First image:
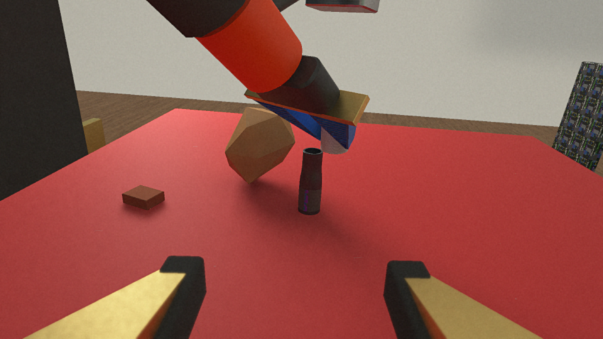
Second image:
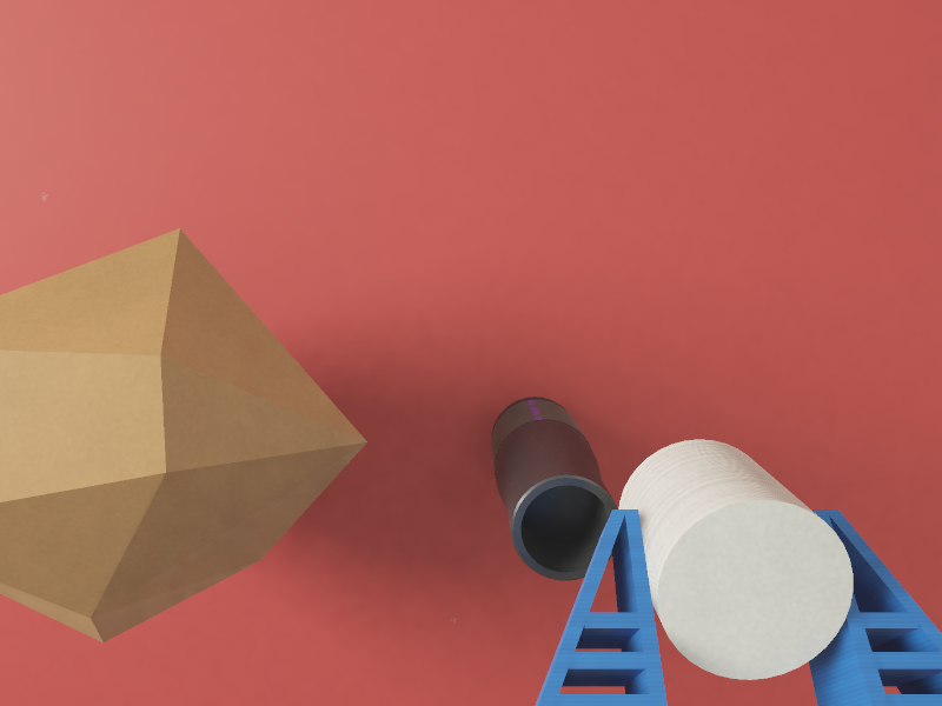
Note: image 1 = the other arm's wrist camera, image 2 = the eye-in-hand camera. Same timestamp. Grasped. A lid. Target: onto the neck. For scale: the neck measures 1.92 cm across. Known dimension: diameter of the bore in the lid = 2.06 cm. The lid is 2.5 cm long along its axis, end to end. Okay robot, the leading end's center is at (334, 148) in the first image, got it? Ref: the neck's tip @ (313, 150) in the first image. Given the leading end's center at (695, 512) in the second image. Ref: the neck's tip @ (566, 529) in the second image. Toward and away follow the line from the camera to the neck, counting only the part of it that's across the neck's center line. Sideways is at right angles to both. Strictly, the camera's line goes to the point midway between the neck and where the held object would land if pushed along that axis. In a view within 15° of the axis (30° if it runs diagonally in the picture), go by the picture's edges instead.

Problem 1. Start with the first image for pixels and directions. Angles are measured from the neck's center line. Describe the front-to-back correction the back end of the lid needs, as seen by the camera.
Leaning away from the camera

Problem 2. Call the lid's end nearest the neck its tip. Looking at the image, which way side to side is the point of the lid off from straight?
Right

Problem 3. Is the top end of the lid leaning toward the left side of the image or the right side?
Left side

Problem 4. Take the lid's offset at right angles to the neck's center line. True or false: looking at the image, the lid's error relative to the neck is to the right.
True

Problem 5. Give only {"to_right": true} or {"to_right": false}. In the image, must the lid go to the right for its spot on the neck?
{"to_right": false}

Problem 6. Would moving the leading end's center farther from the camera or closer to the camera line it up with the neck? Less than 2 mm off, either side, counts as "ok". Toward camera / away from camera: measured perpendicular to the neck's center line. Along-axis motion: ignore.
Farther

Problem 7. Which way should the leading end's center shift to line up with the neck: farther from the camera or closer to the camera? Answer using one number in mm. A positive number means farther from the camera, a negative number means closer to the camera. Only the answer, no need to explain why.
+7.7
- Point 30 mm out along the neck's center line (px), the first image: (315, 119)
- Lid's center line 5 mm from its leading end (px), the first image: (334, 143)
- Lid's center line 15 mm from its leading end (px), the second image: (727, 555)
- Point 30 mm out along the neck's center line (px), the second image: (595, 612)
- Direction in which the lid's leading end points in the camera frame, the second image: [0.00, -0.19, 0.98]
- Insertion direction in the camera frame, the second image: [0.00, -0.13, 0.99]
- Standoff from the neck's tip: 6.2 mm
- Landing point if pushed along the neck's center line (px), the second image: (684, 500)
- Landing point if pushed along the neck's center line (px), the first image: (333, 155)

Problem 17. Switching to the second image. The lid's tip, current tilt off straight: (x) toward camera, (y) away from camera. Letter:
x

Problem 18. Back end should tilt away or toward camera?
toward

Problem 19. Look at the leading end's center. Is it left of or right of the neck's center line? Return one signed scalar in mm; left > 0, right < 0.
-20.0

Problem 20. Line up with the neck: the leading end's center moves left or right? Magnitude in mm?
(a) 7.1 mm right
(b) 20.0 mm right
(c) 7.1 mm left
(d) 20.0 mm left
d
